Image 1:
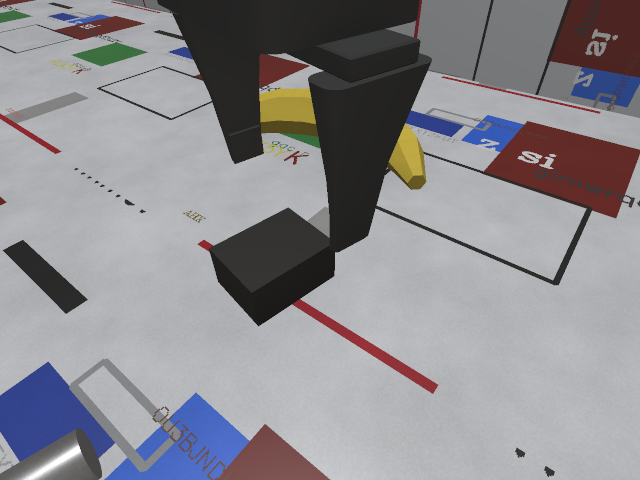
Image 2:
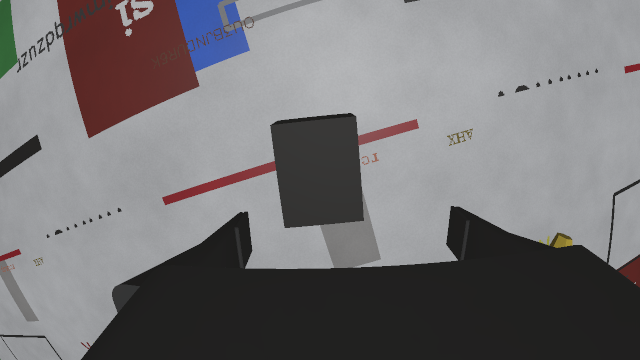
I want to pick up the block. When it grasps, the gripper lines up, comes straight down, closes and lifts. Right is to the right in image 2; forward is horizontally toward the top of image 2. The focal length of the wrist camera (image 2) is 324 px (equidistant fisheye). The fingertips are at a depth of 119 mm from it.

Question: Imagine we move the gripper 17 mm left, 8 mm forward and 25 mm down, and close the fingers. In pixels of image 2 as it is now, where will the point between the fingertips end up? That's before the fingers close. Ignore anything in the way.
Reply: (307, 190)

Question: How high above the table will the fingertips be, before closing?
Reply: 7 mm

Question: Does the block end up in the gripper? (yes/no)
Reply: yes
